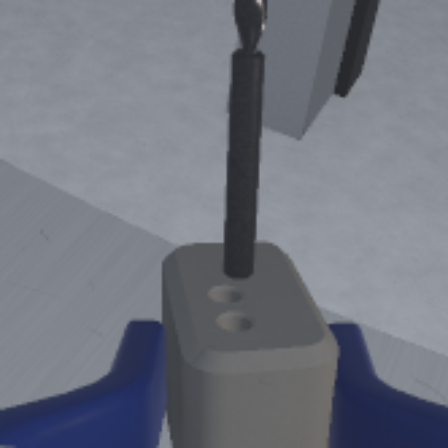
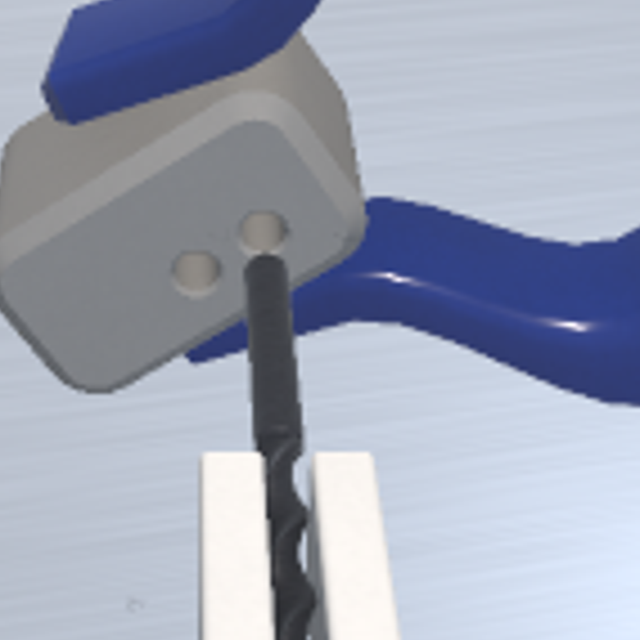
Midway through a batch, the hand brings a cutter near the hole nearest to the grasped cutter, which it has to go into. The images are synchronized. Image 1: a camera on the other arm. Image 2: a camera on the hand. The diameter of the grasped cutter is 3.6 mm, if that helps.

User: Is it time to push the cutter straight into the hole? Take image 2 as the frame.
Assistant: Yes. It's lined up and straight, so slide it straight in.
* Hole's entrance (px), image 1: (235, 321)
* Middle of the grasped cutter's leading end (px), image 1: (238, 273)
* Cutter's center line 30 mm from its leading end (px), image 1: (250, 19)
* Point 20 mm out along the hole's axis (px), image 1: (242, 167)
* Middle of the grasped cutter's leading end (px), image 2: (265, 270)
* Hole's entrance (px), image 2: (262, 234)
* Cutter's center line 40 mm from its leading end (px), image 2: (288, 562)
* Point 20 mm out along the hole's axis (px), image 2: (272, 354)
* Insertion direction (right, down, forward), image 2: [0.00, -0.50, 0.86]
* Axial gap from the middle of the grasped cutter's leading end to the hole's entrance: 6.6 mm
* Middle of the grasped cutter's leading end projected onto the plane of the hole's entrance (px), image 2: (262, 234)
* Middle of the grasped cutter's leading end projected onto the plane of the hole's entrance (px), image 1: (236, 321)

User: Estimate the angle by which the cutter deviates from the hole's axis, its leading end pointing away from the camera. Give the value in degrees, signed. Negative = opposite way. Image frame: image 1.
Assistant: 0
